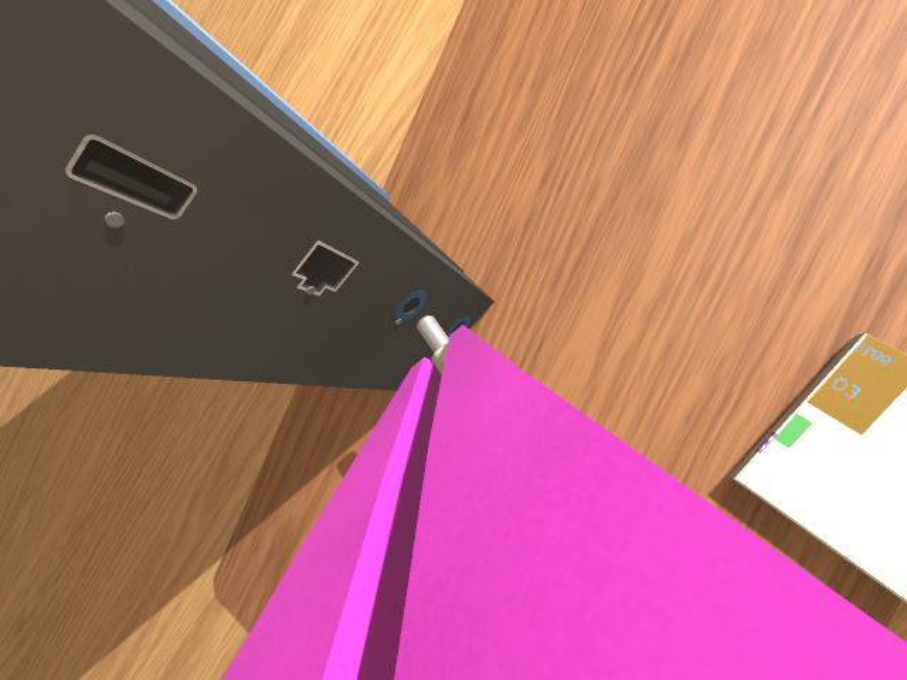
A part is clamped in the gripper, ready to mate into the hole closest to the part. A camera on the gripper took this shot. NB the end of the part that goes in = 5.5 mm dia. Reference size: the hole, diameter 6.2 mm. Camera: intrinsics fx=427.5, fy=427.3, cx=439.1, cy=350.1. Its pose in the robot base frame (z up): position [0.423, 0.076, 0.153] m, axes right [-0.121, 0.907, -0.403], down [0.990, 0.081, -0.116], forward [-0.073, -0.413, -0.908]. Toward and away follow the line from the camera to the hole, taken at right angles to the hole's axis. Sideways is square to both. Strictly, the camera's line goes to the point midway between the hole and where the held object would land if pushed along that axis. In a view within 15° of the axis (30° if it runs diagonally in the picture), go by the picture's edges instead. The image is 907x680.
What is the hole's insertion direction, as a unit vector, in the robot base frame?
[-0.62, -0.78, 0.00]
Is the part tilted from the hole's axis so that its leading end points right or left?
Right
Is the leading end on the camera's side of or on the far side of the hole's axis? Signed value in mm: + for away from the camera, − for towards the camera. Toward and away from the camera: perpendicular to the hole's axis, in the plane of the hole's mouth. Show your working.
Leading end at (423, 320), hole at (411, 306)
Gap along the axis ≈ 5.5 mm
Pushed straight in, it lands at (411, 307)
Its miss has a component of 1.1 px away from the camera
Scale that way ≈ 1.7 px/mm
Offset = 1.1 / 1.7 = 0.6 mm
Answer: 0.6
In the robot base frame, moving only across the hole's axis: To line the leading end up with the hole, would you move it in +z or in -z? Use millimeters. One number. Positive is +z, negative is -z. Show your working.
Move right ≈ 0.2 mm, along [-0.77, 0.61, -0.19]
Move away from the camera ≈ -0.6 mm, along [0.15, -0.12, -0.98]
z: 0.2 × -0.19 + -0.6 × -0.98 = 0.5 mm
Answer: 0.5
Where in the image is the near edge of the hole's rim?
(407, 302)
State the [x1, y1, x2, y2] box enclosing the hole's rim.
[402, 297, 420, 314]
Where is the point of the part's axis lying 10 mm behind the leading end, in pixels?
(443, 348)
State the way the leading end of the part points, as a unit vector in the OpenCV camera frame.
[-0.54, -0.78, 0.32]
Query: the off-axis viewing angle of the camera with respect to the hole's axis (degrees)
61°
